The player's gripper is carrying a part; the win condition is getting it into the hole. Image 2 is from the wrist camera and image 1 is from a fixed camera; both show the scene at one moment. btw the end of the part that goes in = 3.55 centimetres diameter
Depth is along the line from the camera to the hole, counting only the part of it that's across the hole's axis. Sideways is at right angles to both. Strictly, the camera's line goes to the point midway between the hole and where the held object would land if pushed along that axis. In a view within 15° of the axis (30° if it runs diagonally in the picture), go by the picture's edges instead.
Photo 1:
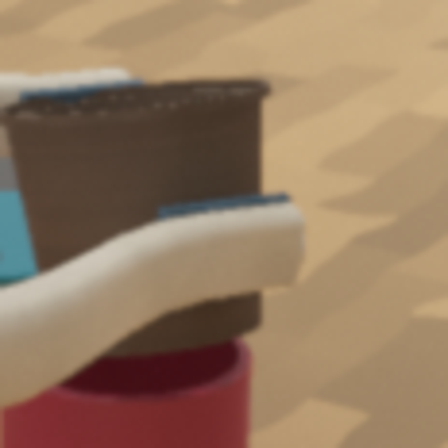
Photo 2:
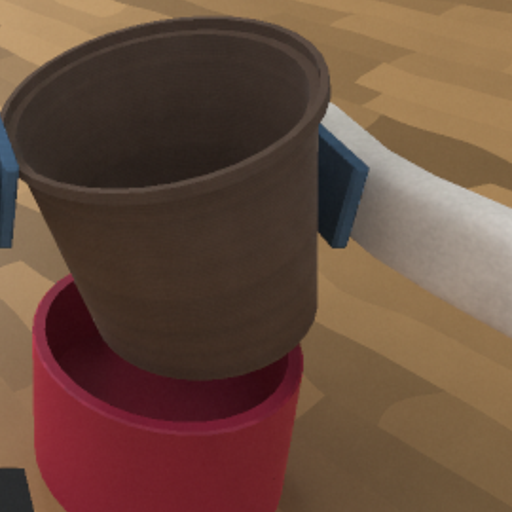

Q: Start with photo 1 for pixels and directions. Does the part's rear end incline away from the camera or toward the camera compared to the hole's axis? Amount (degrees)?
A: Away, 13°

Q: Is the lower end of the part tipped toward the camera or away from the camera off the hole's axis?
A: Toward

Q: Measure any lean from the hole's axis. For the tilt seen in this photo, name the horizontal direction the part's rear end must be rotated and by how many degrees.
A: Right, 7°

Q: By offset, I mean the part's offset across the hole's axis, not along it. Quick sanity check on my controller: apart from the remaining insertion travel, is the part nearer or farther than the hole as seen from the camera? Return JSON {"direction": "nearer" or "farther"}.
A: {"direction": "nearer"}
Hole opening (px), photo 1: [126, 351]
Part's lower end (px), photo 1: [157, 335]
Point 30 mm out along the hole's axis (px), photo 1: [130, 187]
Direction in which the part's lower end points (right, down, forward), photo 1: [0.10, 0.99, 0.08]
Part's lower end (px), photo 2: [199, 298]
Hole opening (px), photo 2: [161, 333]
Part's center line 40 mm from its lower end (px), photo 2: [152, 101]
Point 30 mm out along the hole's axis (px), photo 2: [172, 184]
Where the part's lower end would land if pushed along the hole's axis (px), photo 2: [197, 321]
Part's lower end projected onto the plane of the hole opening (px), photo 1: [156, 362]
